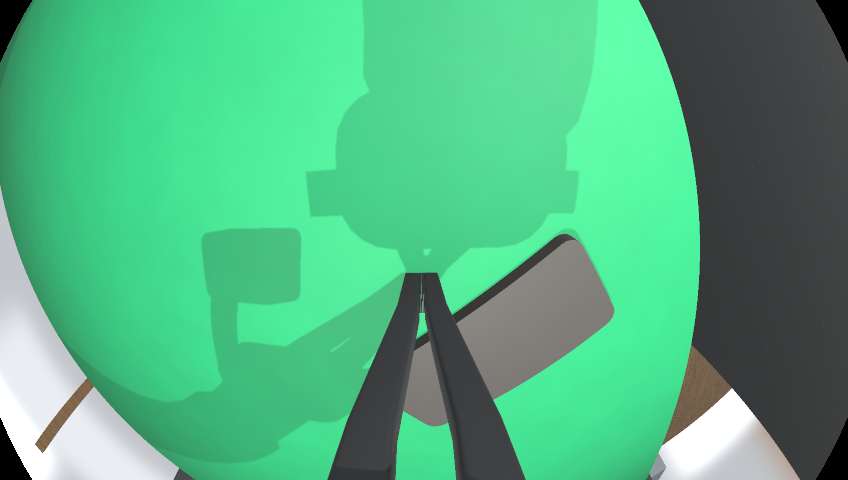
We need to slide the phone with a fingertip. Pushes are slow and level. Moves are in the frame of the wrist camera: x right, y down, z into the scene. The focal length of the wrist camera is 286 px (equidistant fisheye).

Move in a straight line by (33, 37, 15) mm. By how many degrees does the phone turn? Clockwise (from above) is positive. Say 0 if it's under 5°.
0
